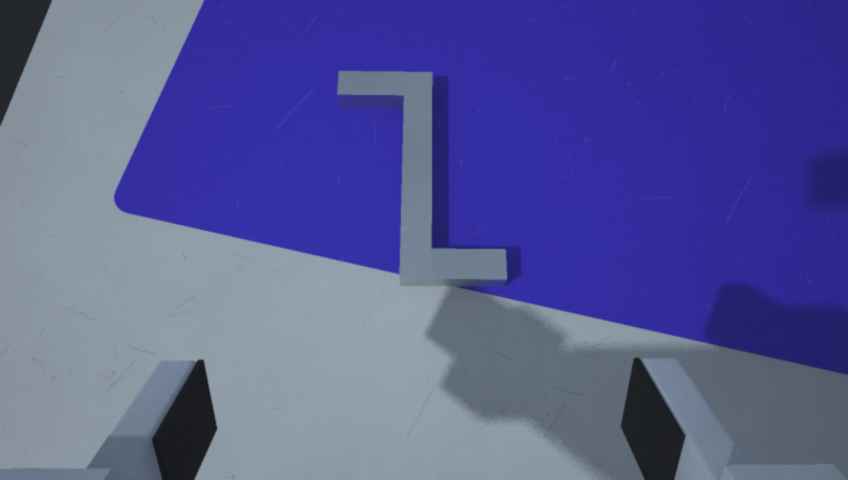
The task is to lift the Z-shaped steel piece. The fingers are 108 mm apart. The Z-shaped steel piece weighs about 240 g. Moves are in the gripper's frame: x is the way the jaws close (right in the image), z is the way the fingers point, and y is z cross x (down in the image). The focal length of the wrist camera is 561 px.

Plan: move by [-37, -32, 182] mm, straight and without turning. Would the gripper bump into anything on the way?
Yes
